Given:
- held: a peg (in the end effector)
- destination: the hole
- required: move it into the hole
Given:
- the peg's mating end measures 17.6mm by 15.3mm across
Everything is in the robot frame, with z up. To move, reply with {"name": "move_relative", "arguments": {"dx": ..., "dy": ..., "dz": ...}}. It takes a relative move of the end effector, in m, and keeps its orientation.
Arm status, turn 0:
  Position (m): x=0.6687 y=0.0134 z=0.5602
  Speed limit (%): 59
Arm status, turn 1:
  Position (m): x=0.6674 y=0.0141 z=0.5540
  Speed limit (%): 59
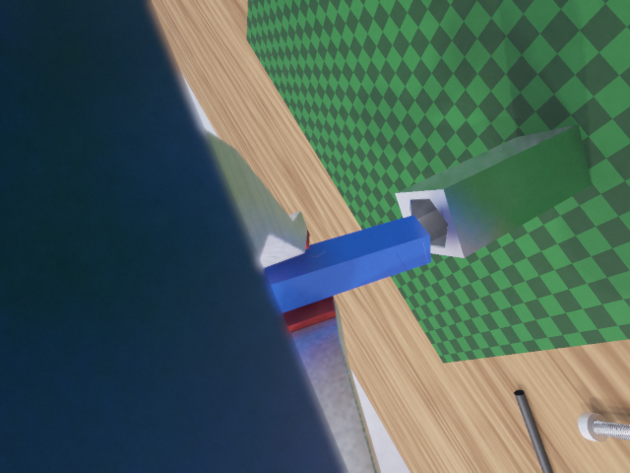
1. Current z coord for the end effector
0.5540 m
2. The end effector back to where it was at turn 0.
{"name": "move_relative", "arguments": {"dx": 0.0013, "dy": -0.0007, "dz": 0.0062}}
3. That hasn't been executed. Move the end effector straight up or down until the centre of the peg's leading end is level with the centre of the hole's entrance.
{"name": "move_relative", "arguments": {"dx": 0.0000, "dy": 0.0000, "dz": -0.0065}}
